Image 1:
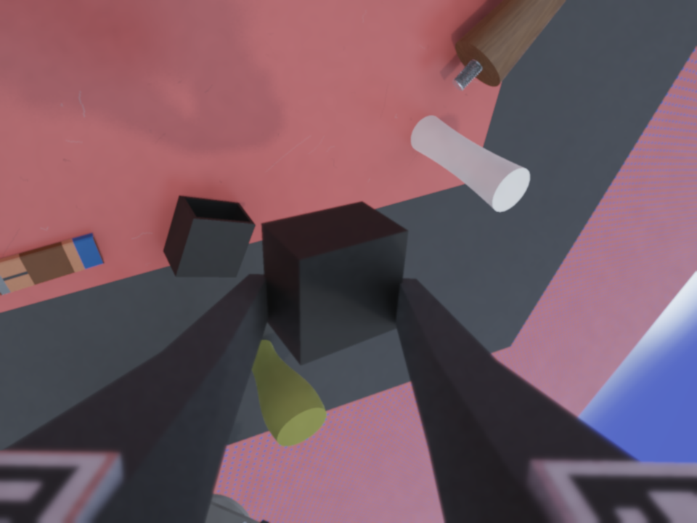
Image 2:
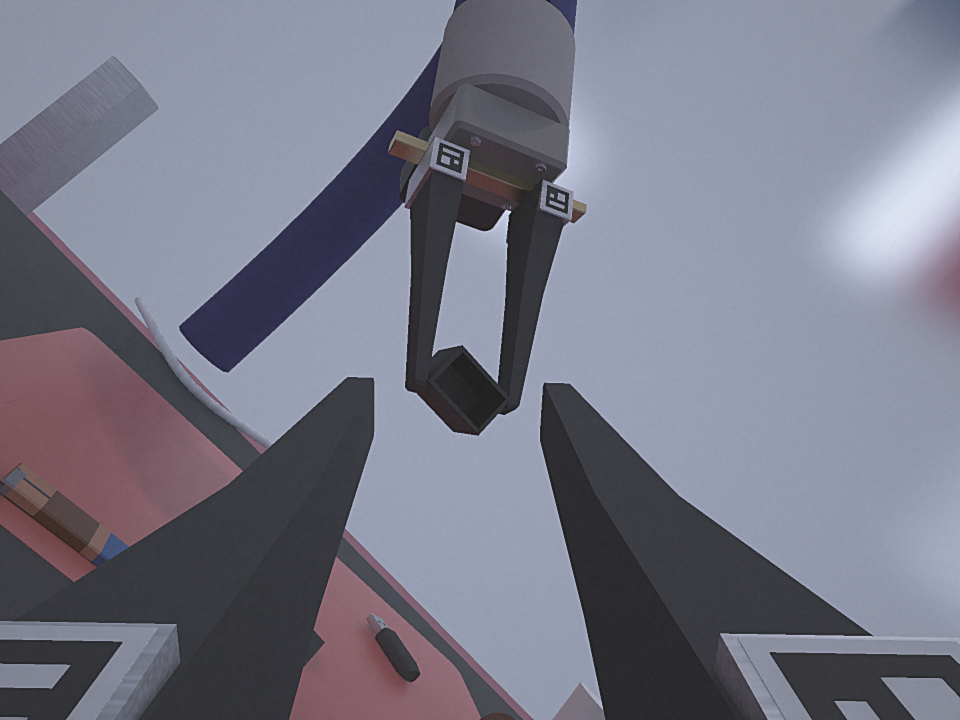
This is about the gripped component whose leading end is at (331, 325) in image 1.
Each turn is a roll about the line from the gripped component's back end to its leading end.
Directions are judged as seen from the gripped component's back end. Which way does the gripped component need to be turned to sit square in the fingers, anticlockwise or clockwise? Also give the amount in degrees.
32° clockwise
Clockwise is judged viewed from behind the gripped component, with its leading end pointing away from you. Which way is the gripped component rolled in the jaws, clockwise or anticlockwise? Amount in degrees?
32° anticlockwise
